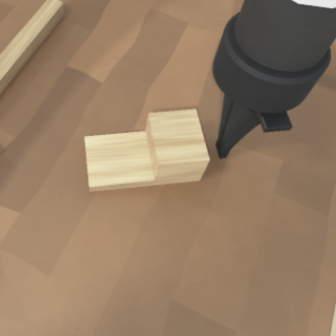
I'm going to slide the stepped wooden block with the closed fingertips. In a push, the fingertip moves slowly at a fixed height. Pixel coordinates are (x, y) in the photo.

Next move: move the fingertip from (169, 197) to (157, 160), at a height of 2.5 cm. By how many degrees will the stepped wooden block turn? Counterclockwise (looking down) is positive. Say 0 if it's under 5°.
-6
